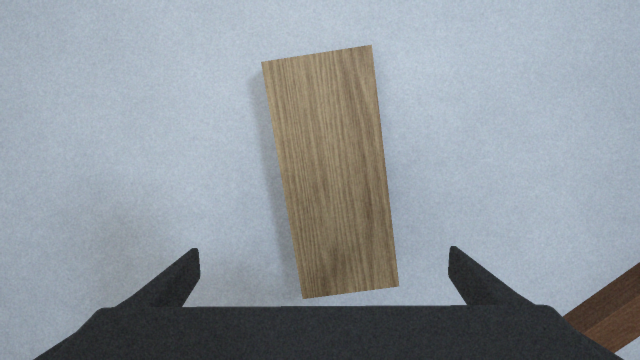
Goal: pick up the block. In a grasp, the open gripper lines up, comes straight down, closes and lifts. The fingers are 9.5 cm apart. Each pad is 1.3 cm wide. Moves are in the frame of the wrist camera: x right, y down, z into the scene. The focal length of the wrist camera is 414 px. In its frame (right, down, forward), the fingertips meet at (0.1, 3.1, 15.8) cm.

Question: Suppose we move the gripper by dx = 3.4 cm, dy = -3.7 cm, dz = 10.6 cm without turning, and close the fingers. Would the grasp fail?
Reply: Yes.

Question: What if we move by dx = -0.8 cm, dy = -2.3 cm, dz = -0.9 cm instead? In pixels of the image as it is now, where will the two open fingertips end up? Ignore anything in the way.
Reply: (169, 204) and (432, 202)

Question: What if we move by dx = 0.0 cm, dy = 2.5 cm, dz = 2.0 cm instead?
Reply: (213, 311) and (434, 310)

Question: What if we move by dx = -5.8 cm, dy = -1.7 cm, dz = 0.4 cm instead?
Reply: (53, 217) and (295, 215)

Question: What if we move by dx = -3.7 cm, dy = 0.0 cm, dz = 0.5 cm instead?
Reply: (110, 259) and (351, 258)

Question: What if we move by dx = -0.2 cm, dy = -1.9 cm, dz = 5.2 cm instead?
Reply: (225, 203) and (412, 202)

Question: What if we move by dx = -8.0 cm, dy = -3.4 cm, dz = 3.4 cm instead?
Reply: (50, 175) and (253, 173)

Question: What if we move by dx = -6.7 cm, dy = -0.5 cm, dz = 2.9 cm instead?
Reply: (70, 239) and (279, 237)

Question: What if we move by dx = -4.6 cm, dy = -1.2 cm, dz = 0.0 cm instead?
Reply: (78, 230) and (327, 228)
